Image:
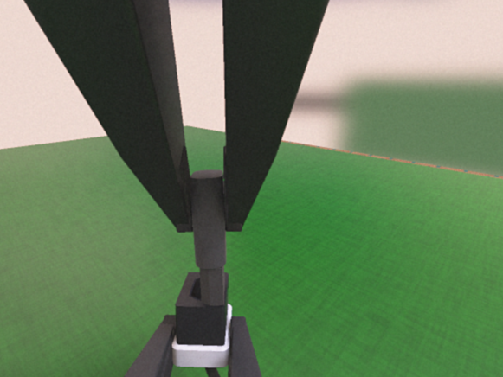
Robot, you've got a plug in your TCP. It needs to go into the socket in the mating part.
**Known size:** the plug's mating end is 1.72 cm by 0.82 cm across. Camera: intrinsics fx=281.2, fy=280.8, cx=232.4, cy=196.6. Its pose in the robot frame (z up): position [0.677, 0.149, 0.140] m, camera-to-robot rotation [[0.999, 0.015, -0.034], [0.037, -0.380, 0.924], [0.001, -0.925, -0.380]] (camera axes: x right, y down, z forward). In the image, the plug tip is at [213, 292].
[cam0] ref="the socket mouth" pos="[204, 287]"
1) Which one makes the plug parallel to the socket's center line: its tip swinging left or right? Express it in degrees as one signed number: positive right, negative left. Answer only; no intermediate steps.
-3
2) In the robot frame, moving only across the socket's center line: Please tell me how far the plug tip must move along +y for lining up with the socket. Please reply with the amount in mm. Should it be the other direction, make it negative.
4.6
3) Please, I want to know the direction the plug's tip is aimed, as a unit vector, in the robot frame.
[0.04, -0.15, -0.99]
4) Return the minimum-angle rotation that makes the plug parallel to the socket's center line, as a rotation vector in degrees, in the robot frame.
[-2, 2, 0]
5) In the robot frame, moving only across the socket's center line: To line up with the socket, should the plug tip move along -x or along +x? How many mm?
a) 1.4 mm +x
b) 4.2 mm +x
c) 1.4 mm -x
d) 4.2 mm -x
d
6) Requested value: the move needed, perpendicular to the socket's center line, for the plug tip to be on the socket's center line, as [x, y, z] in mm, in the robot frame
[-4.2, 4.6, -0.9]
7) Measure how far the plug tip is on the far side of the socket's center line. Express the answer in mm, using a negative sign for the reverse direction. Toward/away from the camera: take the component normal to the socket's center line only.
-5.2
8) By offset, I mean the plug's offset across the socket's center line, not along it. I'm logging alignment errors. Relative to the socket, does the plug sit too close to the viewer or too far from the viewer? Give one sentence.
It sits too close to the viewer.
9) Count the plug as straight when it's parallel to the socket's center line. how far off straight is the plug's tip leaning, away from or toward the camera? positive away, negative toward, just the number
+2°
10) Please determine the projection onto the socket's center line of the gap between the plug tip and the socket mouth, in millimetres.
0.5 mm
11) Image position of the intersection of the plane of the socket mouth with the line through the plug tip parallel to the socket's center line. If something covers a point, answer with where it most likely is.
[213, 293]
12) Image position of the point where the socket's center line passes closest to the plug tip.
[204, 286]
